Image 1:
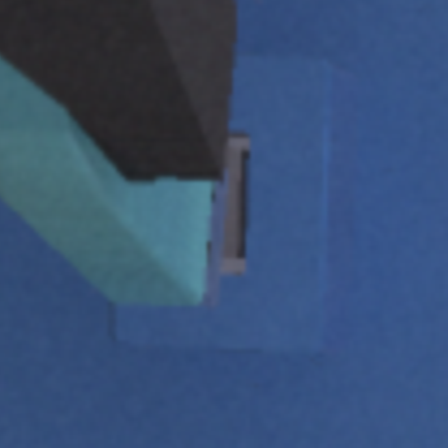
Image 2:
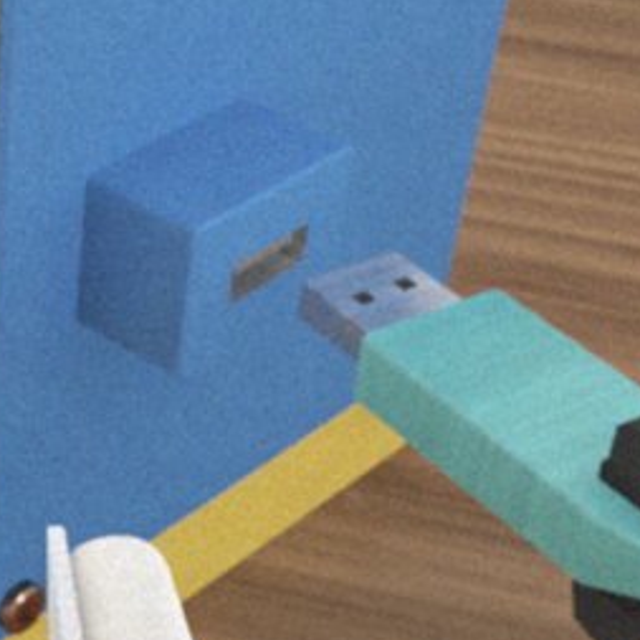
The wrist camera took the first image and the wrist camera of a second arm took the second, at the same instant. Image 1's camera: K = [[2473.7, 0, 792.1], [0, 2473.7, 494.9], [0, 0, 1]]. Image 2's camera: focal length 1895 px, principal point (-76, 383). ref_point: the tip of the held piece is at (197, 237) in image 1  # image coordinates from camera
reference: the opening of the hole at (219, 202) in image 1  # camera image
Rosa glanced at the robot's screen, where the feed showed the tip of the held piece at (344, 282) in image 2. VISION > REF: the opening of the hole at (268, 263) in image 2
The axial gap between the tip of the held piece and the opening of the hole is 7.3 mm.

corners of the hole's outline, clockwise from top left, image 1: (193, 128), (249, 131), (245, 275), (189, 272)
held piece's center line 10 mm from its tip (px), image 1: (170, 204)
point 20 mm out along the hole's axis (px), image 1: (162, 193)
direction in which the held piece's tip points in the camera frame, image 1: [-0.03, 0.16, 0.99]
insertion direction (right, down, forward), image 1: [-0.01, -0.08, 1.00]
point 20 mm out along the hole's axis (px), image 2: (430, 347)
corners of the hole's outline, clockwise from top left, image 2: (233, 265), (308, 222), (302, 261), (227, 305)
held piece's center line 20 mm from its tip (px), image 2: (480, 384)
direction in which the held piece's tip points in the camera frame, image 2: [-0.49, -0.52, 0.70]
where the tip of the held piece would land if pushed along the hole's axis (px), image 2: (287, 253)
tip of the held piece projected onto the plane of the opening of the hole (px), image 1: (216, 238)

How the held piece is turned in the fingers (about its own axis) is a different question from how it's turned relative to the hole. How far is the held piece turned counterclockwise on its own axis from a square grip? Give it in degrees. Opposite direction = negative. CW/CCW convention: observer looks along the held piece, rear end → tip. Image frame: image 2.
0

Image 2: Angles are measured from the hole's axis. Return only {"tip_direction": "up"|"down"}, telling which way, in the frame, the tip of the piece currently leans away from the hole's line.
{"tip_direction": "up"}

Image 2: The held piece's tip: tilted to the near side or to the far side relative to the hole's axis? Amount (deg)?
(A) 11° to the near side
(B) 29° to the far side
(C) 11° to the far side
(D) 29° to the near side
C

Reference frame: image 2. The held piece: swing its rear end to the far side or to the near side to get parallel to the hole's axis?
far side

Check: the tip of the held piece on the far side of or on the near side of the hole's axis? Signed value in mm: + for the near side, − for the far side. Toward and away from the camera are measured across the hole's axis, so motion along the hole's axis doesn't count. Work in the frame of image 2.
-2.6

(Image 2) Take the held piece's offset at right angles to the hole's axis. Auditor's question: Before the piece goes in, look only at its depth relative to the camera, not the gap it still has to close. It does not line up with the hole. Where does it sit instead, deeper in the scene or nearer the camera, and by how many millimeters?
Deeper in the scene, 2.6 mm

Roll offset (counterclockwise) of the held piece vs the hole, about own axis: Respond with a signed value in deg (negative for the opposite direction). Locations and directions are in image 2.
0
